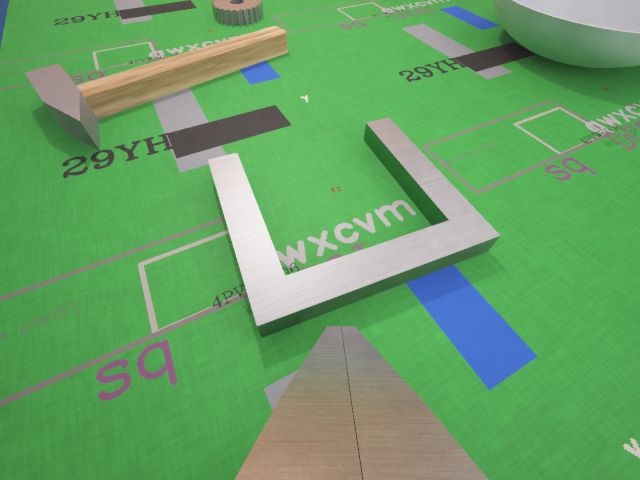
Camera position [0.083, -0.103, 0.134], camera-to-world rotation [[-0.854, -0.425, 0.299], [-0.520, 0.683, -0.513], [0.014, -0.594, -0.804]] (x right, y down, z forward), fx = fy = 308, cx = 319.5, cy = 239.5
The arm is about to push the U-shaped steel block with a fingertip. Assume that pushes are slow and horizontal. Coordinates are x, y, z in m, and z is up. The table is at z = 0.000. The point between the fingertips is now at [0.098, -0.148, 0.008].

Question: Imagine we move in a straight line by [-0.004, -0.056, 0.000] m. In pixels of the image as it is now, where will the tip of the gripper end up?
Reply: [400, 242]

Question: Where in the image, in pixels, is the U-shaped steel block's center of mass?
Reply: [349, 219]

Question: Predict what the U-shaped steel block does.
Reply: It slides, and turns counterclockwise by about 10° (seen from above).

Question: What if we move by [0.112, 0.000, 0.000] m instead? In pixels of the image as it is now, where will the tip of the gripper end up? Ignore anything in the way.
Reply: [154, 222]

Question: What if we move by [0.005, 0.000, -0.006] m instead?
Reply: [329, 329]

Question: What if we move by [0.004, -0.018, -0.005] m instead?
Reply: [351, 299]
